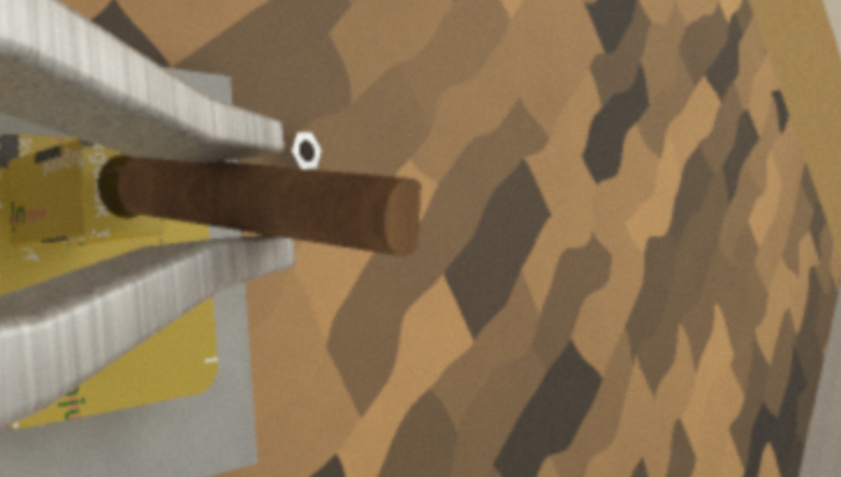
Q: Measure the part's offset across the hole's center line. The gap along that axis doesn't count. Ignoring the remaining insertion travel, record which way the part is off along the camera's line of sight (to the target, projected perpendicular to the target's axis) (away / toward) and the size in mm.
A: Away, 2.2 mm
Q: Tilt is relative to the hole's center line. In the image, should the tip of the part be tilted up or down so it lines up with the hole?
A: down
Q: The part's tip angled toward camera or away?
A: toward
